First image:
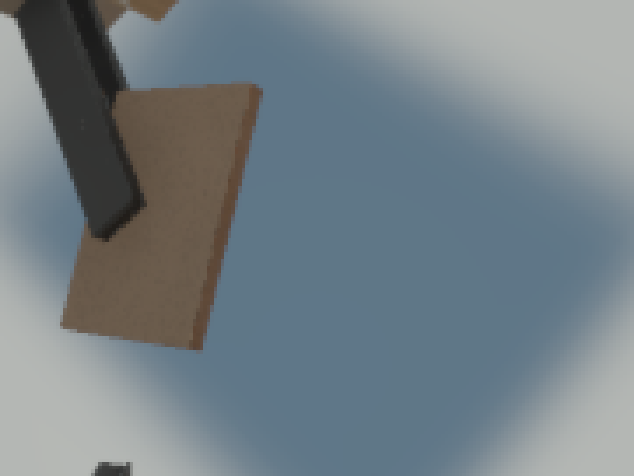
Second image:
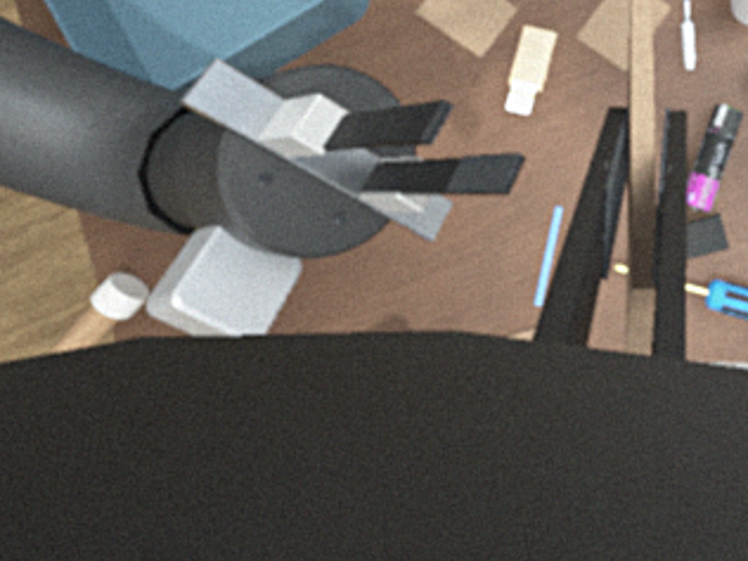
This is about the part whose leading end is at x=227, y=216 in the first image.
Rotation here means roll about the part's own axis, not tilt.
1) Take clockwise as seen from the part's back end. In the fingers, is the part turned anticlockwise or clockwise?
anticlockwise

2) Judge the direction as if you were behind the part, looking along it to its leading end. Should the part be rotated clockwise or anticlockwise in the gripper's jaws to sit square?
clockwise

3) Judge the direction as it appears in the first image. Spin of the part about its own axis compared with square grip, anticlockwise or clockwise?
clockwise

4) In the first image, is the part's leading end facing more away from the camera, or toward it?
toward

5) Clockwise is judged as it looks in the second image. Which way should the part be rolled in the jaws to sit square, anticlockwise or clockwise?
clockwise
